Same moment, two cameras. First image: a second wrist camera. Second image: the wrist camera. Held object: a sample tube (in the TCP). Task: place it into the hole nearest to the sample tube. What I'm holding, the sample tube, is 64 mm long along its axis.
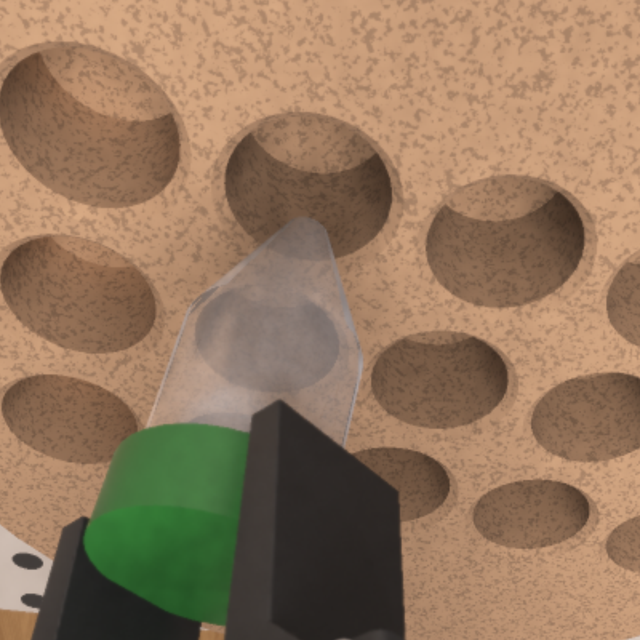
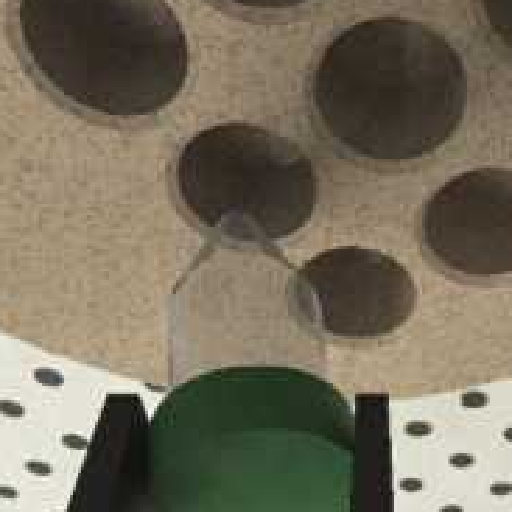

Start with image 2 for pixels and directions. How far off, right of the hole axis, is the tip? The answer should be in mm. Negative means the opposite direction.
-0.8

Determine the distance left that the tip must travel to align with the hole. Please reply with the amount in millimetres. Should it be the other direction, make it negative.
-0.8

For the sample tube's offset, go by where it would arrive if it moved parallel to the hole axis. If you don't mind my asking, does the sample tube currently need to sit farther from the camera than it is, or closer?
closer

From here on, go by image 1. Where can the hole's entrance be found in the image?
(308, 200)

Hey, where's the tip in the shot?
(307, 233)

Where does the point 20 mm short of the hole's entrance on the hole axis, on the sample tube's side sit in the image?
(300, 278)

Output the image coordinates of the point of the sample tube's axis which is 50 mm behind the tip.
(234, 485)

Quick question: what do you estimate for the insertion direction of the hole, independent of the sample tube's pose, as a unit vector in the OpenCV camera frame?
[0.00, -0.82, 0.58]

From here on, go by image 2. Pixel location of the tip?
(236, 225)

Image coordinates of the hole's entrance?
(247, 192)

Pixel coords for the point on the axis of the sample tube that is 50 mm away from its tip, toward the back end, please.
(253, 423)

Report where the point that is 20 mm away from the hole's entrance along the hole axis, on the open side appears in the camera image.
(234, 258)

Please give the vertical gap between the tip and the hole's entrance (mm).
10.0 mm

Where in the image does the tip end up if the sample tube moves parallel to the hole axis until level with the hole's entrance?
(242, 193)

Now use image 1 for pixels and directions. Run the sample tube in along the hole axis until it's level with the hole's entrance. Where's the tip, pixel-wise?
(310, 195)

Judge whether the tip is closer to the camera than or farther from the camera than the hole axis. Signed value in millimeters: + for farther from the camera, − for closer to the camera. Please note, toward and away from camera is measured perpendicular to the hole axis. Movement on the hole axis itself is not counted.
-1.0

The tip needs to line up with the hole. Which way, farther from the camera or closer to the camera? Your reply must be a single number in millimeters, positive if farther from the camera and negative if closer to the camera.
1.0
